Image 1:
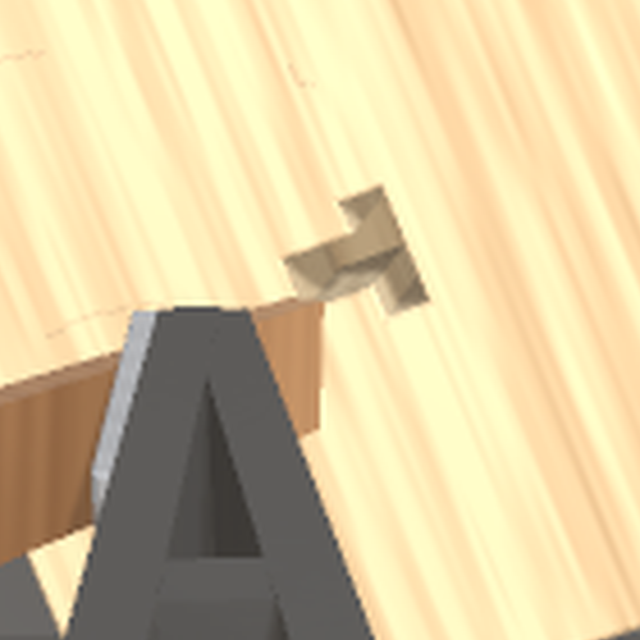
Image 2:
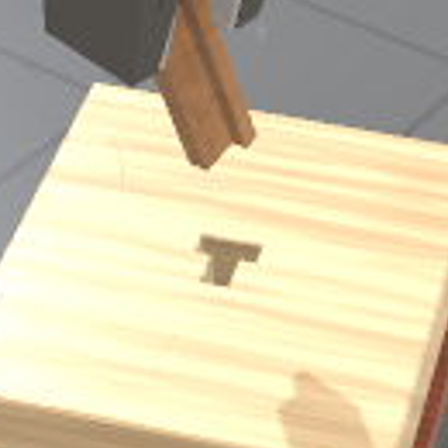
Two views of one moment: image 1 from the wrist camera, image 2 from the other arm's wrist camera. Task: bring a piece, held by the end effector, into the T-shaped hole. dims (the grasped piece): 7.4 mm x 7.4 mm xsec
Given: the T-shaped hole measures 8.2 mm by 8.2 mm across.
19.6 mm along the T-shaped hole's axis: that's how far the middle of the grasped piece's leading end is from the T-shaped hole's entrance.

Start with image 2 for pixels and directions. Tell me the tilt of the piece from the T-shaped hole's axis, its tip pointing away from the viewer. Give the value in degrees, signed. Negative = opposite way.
+4

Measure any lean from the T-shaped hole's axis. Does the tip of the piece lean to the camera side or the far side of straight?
It leans to the far side, by 4°.

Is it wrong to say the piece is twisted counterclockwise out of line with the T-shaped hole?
Yes

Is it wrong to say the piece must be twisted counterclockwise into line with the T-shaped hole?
No

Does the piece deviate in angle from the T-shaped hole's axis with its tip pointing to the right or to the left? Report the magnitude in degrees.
Right, 14°
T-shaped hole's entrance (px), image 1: [347, 266]
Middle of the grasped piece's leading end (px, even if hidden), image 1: [268, 357]
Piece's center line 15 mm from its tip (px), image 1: [141, 401]
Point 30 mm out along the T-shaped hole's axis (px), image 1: [222, 418]
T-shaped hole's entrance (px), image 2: [223, 261]
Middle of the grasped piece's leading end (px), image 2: [217, 150]
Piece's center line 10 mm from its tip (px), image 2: [195, 94]
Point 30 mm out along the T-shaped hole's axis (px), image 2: [217, 85]
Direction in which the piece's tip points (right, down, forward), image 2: [0.18, 0.64, 0.74]
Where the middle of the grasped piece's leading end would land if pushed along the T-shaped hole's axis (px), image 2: [221, 261]
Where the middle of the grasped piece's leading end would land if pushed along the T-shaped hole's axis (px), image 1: [345, 264]
